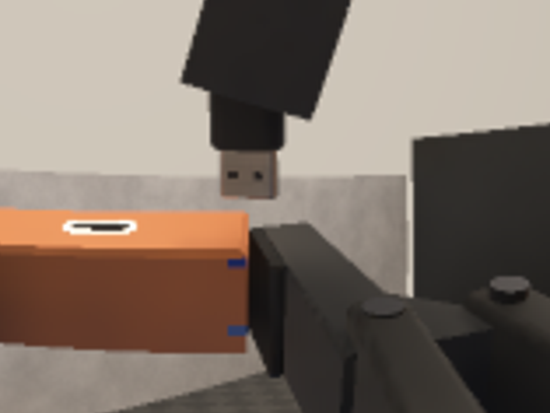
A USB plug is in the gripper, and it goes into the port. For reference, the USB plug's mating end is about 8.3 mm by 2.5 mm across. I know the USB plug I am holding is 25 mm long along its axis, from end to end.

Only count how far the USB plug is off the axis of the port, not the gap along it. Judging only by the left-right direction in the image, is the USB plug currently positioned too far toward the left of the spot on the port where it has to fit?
No
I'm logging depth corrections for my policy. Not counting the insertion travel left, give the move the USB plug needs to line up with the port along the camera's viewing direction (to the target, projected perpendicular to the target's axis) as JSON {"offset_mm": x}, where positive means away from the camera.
{"offset_mm": 3}
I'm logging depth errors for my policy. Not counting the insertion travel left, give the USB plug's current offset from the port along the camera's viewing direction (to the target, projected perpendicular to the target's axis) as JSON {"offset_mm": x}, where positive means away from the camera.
{"offset_mm": -3}
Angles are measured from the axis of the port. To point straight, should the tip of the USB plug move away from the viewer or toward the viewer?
away
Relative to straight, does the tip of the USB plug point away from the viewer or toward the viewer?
toward
